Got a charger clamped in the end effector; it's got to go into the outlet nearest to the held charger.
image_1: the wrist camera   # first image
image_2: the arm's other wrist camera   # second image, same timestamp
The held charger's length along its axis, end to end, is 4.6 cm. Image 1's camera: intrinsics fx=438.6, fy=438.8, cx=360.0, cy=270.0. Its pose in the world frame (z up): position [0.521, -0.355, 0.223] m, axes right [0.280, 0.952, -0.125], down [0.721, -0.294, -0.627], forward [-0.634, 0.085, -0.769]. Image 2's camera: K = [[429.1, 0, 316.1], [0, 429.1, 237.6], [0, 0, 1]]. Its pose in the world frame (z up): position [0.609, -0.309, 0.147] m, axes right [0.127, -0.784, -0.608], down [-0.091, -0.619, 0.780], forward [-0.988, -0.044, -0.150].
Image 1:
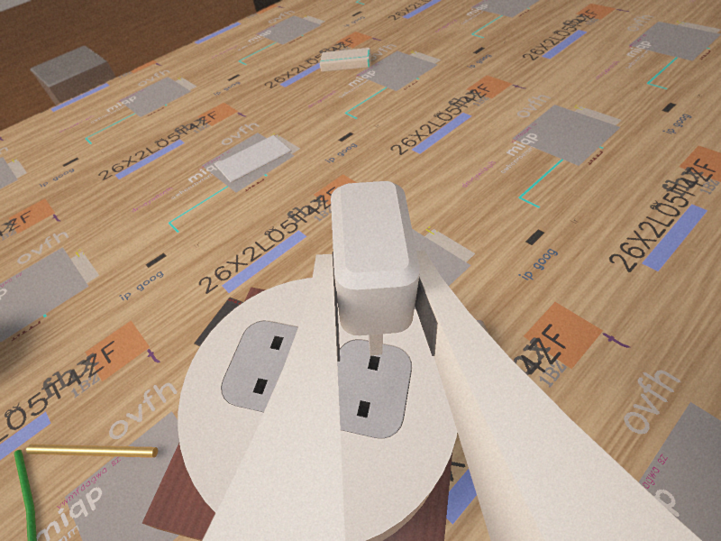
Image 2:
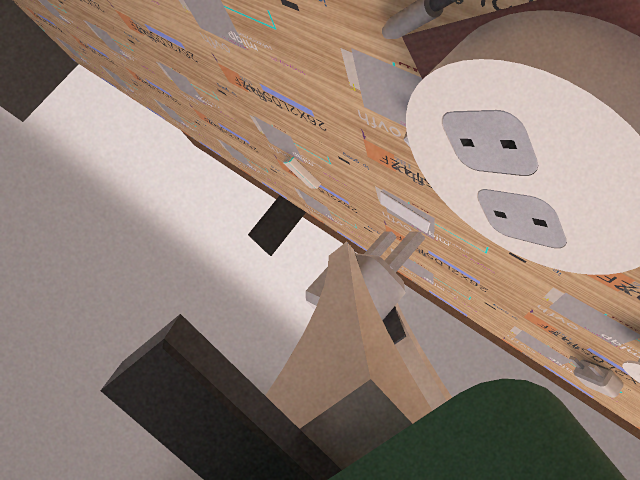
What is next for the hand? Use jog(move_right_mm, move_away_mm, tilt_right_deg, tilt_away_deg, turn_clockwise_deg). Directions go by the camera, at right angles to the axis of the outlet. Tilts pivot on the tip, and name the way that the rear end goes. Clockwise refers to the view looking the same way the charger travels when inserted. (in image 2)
jog(-0.1, 0.3, -1, 0, 17)
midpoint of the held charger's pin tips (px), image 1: (372, 318)
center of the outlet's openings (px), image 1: (368, 385)
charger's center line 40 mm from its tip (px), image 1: (372, 239)
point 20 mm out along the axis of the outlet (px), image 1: (369, 365)
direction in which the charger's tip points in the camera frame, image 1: [0.02, 0.61, 0.79]
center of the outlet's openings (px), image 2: (486, 143)
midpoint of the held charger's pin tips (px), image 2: (403, 233)
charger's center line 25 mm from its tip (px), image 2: (364, 278)
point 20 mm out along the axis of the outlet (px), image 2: (459, 173)
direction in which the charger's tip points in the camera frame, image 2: [0.67, -0.71, 0.21]
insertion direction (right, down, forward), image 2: [0.68, -0.70, 0.22]
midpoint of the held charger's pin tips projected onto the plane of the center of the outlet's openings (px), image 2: (487, 143)
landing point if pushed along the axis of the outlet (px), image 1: (369, 385)
